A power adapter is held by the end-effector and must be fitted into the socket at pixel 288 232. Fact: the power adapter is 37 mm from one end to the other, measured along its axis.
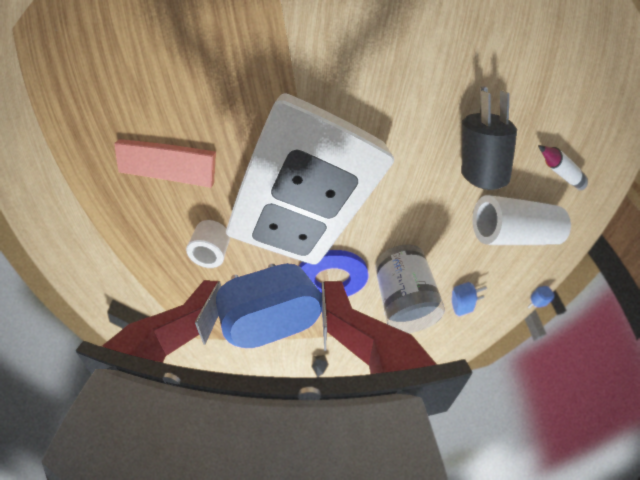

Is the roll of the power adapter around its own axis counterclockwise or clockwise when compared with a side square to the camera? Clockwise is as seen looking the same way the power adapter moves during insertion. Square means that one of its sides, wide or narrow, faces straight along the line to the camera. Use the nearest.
Clockwise

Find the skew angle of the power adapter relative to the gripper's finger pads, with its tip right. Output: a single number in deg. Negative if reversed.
-24.9

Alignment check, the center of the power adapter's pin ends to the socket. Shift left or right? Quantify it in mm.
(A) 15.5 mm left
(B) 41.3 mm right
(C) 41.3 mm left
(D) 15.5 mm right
D

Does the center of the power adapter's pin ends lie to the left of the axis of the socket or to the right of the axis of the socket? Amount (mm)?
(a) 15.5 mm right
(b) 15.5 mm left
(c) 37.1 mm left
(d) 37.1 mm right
b

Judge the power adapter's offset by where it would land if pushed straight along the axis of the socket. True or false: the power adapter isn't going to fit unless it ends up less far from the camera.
False

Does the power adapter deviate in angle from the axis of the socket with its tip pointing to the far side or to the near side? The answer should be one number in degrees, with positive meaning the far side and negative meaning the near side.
21.6

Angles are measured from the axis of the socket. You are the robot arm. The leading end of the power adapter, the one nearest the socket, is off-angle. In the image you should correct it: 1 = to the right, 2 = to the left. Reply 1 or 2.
1

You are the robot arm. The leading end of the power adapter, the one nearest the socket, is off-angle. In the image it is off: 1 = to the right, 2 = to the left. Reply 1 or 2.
2

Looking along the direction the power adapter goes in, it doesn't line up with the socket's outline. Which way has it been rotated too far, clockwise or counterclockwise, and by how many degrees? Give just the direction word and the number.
counterclockwise 27.0

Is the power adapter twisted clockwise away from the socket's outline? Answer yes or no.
No
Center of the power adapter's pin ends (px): (253, 272)
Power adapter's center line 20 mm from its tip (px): (264, 296)
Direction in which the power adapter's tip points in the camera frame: [-0.44, -0.40, 0.80]
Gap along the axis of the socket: 35.4 mm
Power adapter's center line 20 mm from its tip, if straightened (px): (246, 307)
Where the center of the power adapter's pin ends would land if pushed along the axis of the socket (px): (262, 225)
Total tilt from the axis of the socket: 29.5 degrees
